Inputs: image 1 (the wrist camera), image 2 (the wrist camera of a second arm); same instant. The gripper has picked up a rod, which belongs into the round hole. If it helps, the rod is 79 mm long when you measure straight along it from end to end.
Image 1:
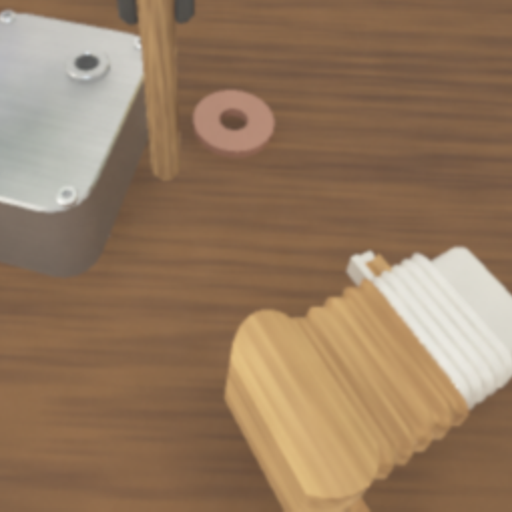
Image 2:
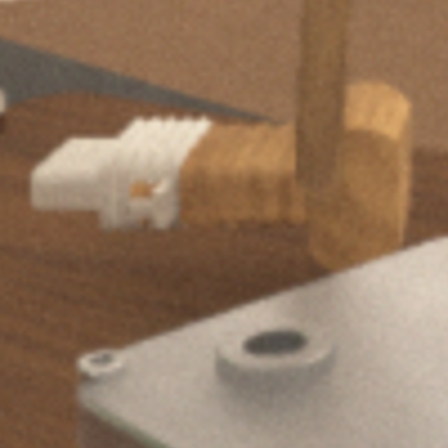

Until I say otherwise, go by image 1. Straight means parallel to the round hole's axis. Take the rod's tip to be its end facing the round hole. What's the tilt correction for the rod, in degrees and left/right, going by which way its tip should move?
2.4° left

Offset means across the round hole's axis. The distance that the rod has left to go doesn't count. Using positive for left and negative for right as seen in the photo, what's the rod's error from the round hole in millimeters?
-22.4 mm

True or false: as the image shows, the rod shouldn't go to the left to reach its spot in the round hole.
False

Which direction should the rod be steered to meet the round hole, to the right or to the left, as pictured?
It should be steered to the left.

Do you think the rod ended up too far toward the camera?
Yes

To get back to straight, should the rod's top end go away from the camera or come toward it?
Away

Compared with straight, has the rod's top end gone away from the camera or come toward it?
Toward
